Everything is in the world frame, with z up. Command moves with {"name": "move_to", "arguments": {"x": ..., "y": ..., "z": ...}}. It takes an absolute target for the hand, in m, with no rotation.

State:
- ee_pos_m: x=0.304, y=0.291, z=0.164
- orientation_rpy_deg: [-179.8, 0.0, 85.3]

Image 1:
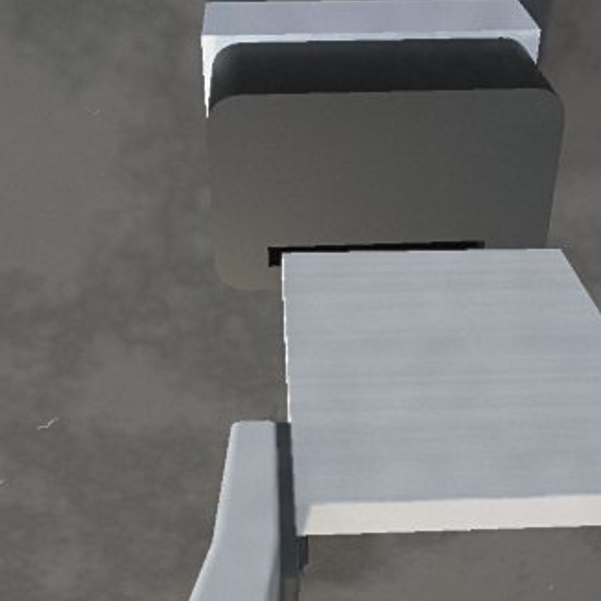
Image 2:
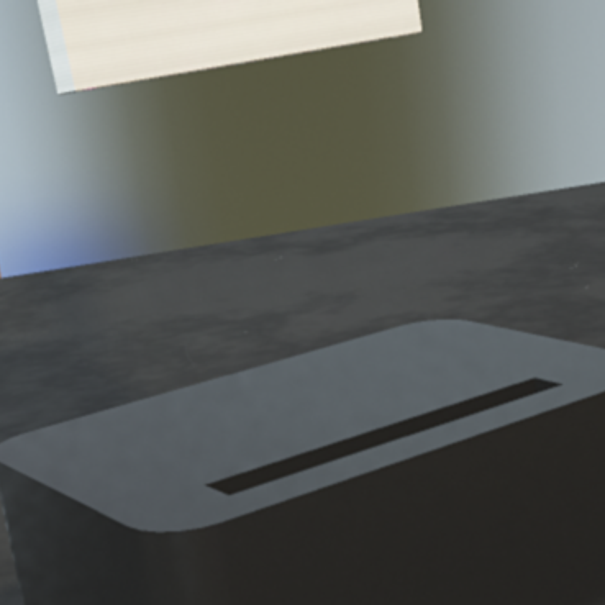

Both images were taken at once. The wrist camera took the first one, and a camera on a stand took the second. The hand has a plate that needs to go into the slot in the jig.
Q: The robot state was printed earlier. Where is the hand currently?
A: x=0.304, y=0.291, z=0.164
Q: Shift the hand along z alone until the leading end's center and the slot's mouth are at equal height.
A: {"name": "move_to", "arguments": {"x": 0.304, "y": 0.291, "z": 0.117}}
